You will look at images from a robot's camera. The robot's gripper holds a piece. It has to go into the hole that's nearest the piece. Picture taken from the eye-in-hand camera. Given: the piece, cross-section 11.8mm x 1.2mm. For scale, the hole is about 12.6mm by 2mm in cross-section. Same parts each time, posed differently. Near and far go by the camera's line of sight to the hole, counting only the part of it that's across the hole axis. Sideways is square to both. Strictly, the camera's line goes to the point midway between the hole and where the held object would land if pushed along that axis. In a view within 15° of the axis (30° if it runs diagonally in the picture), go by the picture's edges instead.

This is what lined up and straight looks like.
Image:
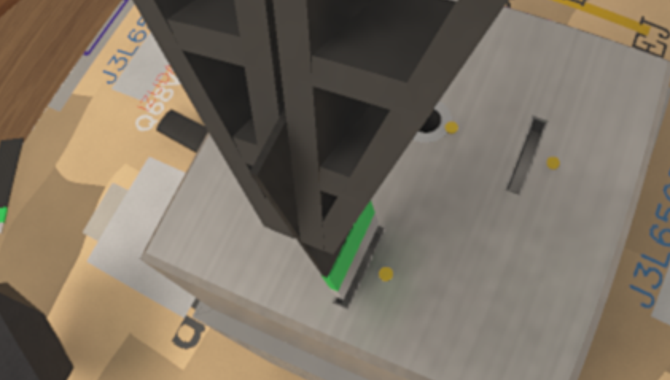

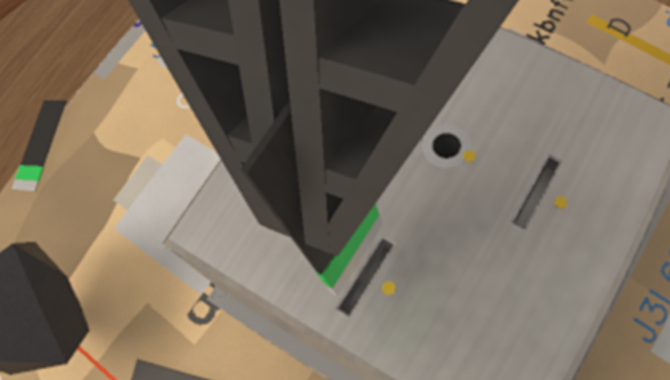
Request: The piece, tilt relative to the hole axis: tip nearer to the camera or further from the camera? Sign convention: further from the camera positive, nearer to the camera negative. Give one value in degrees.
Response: 0

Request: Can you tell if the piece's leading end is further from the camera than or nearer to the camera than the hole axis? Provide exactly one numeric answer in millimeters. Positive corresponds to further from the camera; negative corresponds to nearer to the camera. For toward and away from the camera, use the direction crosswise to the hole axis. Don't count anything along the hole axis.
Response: 0.0

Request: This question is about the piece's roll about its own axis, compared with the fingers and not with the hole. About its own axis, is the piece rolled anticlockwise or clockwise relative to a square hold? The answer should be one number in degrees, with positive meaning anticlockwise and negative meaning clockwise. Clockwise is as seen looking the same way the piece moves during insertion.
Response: -8

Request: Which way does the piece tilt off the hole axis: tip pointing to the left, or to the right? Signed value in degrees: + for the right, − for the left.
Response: 0

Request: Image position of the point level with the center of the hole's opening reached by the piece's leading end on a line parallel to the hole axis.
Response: x=365, y=275

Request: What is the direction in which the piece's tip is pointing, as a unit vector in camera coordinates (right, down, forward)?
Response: [0.20, 0.31, 0.93]

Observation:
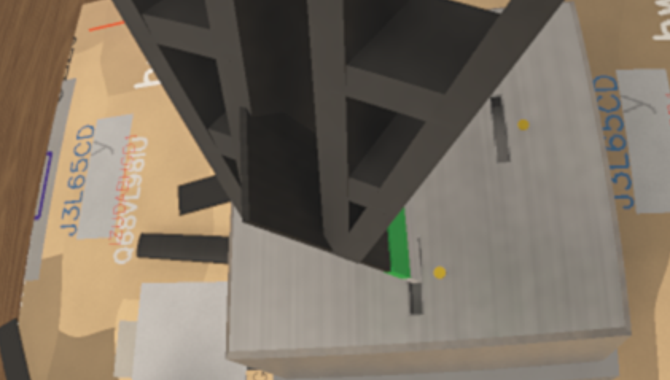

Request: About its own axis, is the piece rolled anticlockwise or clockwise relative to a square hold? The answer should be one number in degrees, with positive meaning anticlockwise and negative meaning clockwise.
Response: 28

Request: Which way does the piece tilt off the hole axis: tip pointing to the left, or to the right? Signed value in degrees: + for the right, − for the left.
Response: 14

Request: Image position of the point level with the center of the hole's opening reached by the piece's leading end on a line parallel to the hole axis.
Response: x=429, y=272

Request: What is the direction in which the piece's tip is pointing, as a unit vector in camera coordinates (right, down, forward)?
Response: [0.48, 0.16, 0.86]

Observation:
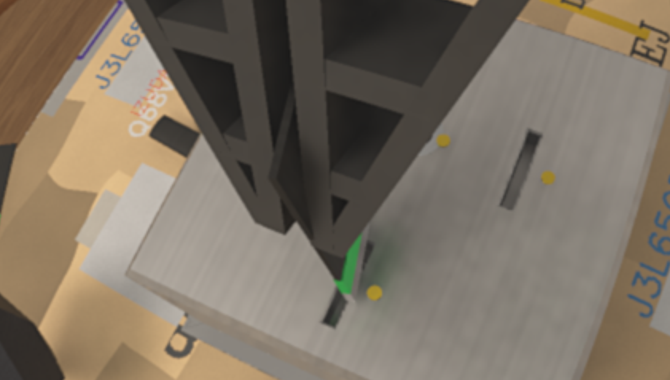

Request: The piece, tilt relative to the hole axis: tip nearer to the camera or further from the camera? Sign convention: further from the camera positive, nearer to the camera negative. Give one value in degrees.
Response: 0

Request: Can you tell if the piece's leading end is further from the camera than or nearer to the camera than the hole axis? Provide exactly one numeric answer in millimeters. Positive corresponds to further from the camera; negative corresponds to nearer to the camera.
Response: 2.1

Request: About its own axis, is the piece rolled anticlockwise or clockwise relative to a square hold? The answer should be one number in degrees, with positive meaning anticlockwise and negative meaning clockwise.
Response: 14

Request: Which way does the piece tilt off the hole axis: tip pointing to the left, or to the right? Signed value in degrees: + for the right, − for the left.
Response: 0

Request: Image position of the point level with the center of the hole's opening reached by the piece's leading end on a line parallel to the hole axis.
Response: x=358, y=260

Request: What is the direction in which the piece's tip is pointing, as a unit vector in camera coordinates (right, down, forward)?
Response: [0.20, 0.31, 0.93]
